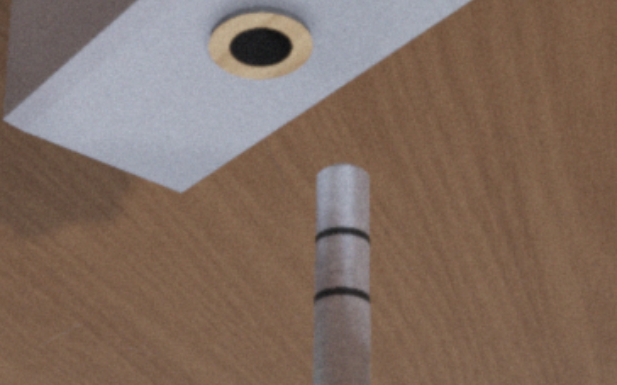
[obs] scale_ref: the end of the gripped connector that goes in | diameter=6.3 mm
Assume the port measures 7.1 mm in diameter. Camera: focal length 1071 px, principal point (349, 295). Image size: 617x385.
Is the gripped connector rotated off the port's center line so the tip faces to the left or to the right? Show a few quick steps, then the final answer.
Tip at (343, 171)
20 mm back along its center line: (341, 326)
If it were straight, that would be at (356, 324)
The difference has a component of 14.2 px to the left
At about 8.93 px/mm, that's 14.2 / 8.93 = 1.6 mm
Its back end leans asin(1.6 / 20) = 5° that way, so its tip points to the right
=> Right

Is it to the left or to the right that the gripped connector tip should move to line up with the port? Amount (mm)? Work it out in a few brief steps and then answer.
Tip at (343, 171), port at (261, 47)
Gap along the axis ≈ 8.5 mm
Pushed straight in, it lands at (338, 113)
Its miss has a component of 72.6 px to the right
Scale that way ≈ 8.54 px/mm
Offset = 72.6 / 8.54 = 8.5 mm
=> 8.5 mm left

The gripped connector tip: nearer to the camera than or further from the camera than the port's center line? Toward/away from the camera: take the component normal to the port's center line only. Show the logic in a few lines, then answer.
Tip at (343, 171), port at (261, 47)
Gap along the axis ≈ 8.5 mm
Pushed straight in, it lands at (338, 113)
Its miss has a component of 69.9 px further from the camera
Scale that way ≈ 5.16 px/mm
Offset = 69.9 / 5.16 = 13.5 mm
=> Further
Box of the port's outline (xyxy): [228, 26, 292, 67]
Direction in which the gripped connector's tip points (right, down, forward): [0.01, -0.92, 0.40]
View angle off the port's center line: 52°
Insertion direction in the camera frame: [-0.07, -0.90, 0.42]
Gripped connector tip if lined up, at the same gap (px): (264, 110)
